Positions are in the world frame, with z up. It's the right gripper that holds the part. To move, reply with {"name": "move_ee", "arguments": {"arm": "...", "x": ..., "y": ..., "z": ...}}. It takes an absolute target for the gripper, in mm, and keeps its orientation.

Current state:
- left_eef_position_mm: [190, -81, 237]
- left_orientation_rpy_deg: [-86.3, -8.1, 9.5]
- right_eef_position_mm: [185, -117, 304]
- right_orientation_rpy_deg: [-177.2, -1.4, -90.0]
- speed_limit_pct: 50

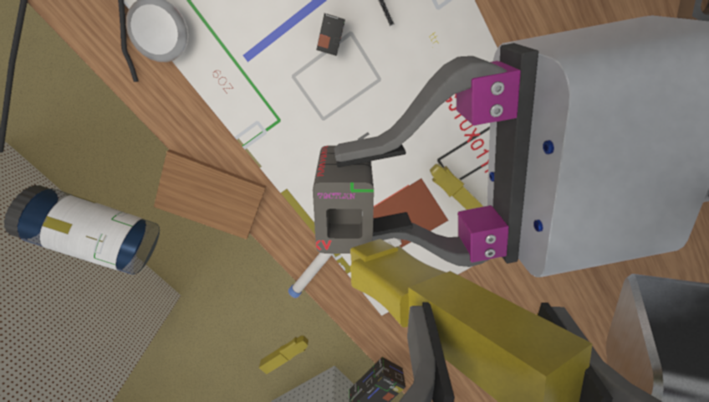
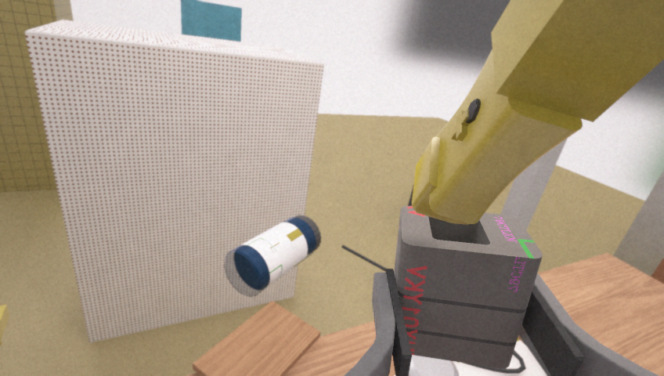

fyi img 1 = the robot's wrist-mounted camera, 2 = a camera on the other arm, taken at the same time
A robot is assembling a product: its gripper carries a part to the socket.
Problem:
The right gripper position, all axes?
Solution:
[185, -117, 304]
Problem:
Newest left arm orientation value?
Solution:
[-86.3, -8.1, 9.5]
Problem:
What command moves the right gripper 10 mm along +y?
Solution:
{"name": "move_ee", "arguments": {"arm": "right", "x": 185, "y": -107, "z": 304}}
